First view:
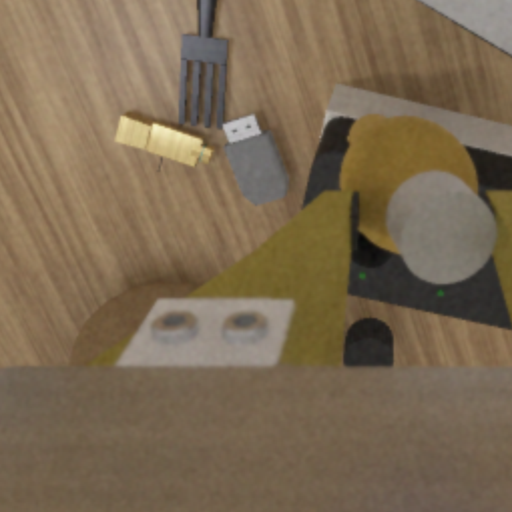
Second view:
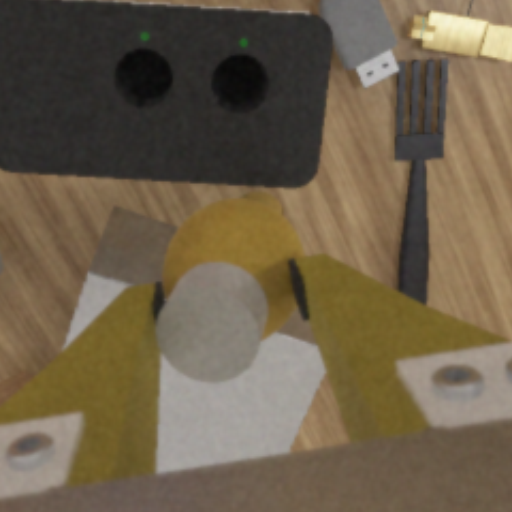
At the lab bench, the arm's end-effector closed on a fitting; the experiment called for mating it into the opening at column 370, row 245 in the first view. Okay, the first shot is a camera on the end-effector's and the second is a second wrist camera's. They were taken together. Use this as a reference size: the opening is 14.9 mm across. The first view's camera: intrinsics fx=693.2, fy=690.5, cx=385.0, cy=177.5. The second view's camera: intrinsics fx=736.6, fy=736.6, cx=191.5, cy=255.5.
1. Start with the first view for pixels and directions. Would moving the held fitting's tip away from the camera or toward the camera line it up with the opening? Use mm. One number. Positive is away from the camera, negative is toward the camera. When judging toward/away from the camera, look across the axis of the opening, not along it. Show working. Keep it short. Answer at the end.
Tip at (372, 136), opening at (370, 245)
Gap along the axis ≈ 1.8 mm
Pushed straight in, it lands at (372, 135)
Its miss has a component of 110.2 px toward the camera
Scale that way ≈ 3.19 px/mm
Offset = 110.2 / 3.19 = 34.5 mm
=> 34.5

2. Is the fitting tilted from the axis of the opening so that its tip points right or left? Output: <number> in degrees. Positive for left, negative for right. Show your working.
Tip at (372, 136)
50 mm back along its center line: (417, 196)
If it were straight, that would be at (368, 196)
The difference has a component of 48.8 px right
At about 4.62 px/mm, that's 48.8 / 4.62 = 10.6 mm
Its rear end leans asin(10.6 / 50) = 12° that way, so its tip points left
=> 12
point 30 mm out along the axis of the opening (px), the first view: (368, 292)
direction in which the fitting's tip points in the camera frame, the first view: [-0.21, -0.31, 0.93]
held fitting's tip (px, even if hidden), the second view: (258, 215)
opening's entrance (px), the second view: (240, 84)
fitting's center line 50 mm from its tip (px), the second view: (228, 285)
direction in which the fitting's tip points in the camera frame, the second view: [0.21, -0.34, 0.92]
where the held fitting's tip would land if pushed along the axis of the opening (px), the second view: (258, 213)

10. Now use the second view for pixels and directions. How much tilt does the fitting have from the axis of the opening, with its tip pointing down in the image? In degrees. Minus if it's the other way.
-2

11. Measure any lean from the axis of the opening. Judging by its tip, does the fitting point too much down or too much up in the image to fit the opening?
up
